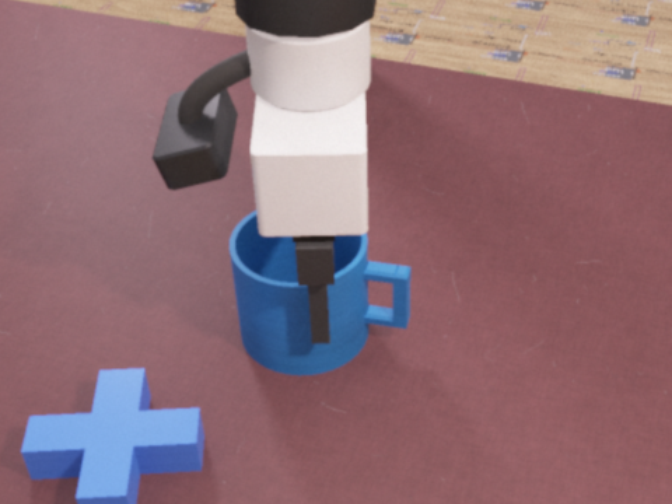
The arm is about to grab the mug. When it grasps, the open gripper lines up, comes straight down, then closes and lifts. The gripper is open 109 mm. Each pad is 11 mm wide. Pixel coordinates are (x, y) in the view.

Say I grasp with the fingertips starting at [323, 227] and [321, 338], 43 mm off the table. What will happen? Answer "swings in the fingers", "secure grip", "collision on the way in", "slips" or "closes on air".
secure grip
